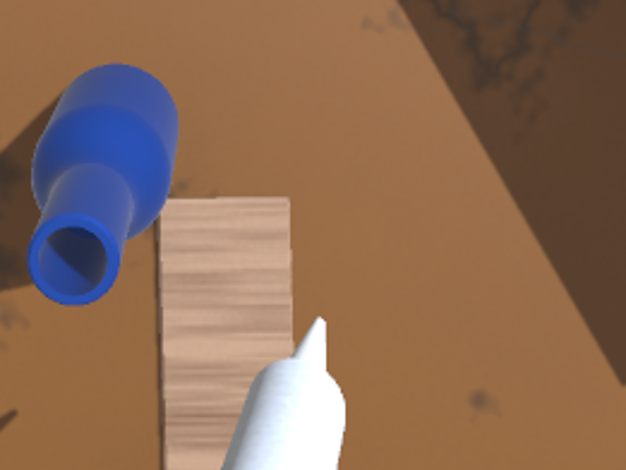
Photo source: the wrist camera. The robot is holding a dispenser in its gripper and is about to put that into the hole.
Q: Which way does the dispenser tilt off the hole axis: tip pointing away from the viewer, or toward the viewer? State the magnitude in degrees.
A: 0°
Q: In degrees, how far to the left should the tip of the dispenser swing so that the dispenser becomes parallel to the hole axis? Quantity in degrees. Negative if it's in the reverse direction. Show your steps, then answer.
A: Tip at (319, 323)
20 mm back along its center line: (291, 427)
If it were straight, that would be at (335, 435)
The difference has a component of 44.1 px to the left
At about 12.63 px/mm, that's 44.1 / 12.63 = 3.5 mm
Its back end leans asin(3.5 / 20) = 10° that way, so its tip points to the right
Answer: 10
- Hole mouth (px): (72, 261)
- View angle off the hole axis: 23°
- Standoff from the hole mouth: 13.3 mm
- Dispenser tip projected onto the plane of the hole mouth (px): (311, 266)
